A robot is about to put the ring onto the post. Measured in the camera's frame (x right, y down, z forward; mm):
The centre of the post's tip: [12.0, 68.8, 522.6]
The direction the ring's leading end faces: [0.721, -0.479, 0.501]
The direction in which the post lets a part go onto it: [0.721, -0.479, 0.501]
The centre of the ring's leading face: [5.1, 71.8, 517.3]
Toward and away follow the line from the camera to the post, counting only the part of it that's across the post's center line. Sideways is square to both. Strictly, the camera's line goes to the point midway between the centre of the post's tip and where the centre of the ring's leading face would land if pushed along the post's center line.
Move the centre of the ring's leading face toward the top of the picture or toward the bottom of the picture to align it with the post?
Down

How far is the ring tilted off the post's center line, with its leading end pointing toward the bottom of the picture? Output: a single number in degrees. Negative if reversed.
0

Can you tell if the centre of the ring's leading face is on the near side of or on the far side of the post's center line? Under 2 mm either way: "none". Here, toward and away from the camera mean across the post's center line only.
none
